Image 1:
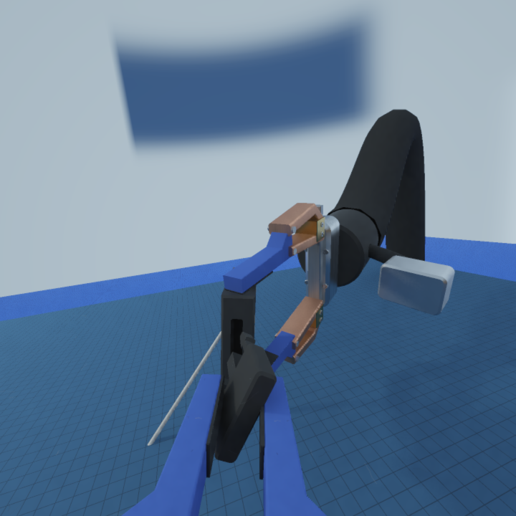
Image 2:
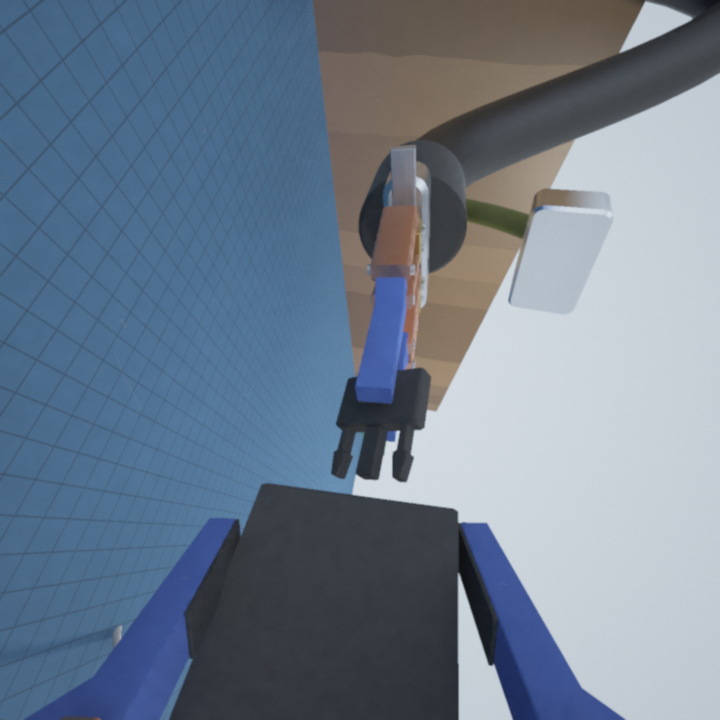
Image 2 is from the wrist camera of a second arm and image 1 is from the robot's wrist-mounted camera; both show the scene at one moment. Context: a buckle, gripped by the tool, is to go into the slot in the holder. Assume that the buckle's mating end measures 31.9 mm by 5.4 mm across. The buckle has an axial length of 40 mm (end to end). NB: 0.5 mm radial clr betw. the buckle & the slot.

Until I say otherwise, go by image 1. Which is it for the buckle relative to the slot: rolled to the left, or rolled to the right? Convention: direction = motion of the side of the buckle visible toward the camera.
right

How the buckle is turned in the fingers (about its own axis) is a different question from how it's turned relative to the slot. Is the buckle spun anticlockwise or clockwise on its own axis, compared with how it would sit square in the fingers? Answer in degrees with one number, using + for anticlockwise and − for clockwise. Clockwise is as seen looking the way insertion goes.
-25

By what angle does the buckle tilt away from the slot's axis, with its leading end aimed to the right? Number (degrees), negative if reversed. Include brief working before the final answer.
Leading end at [234, 358]
30 mm back along its center line: [242, 399]
If it were straight, that would be at [226, 404]
The difference has a component of 14.4 px to the right
At about 2.58 px/mm, that's 14.4 / 2.58 = 5.6 mm
Its tail end leans asin(5.6 / 30) = 11° that way, so its leading end points to the left
So: -11

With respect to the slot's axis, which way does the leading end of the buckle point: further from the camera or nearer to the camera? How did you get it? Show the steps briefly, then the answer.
Leading end at [234, 358]
30 mm back along its center line: [242, 399]
If it were straight, that would be at [226, 404]
The difference has a component of 5.5 px nearer to the camera
At about 2.24 px/mm, that's 5.5 / 2.24 = 2.5 mm
Its tail end leans asin(2.5 / 30) = 5° that way, so its leading end points further from the camera
So: further
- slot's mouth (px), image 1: [236, 347]
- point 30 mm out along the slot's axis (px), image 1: [229, 385]
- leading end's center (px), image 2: [366, 478]
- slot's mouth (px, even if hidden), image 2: [362, 506]
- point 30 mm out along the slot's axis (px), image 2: [376, 428]
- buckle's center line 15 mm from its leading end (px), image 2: [375, 436]
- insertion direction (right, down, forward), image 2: [-0.18, 0.71, -0.68]
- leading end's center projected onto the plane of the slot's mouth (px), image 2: [361, 506]
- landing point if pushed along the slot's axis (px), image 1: [236, 347]
